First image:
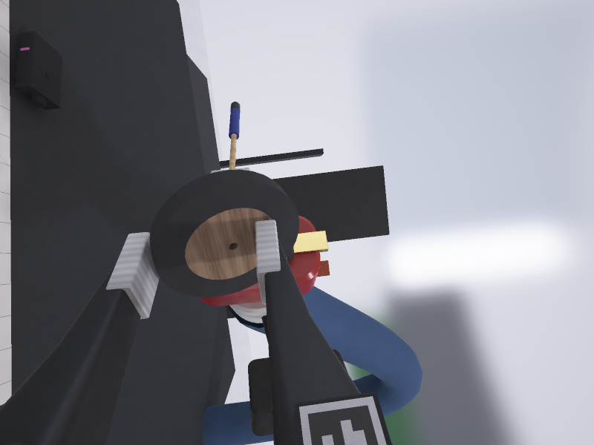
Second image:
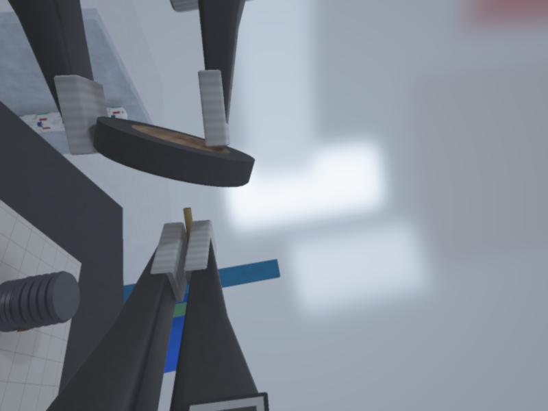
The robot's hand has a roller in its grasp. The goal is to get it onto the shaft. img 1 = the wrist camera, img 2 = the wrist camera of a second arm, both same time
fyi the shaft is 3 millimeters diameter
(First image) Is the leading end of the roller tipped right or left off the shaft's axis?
Left
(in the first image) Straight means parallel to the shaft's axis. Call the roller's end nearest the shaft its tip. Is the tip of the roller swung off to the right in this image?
No.
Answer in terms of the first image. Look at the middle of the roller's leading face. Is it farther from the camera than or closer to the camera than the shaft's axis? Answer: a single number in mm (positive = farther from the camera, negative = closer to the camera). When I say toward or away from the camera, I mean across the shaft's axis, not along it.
+0.2
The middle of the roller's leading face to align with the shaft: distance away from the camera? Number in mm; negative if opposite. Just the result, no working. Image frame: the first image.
-0.2
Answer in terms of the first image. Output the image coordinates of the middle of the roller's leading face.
(226, 230)
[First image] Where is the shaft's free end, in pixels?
(230, 202)
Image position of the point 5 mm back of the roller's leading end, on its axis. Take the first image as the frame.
(229, 238)
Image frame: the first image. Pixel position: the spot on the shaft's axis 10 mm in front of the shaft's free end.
(229, 217)
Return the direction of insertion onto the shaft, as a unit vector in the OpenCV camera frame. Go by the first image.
[-0.12, -0.66, 0.74]
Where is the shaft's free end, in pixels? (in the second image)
(187, 208)
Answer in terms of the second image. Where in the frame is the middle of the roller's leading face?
(178, 163)
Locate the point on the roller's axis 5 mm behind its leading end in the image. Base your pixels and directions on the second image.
(180, 150)
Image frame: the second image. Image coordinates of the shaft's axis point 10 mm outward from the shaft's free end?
(183, 183)
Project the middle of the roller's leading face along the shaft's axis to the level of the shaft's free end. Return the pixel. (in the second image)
(184, 208)
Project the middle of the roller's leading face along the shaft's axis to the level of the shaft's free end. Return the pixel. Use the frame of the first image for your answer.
(227, 203)
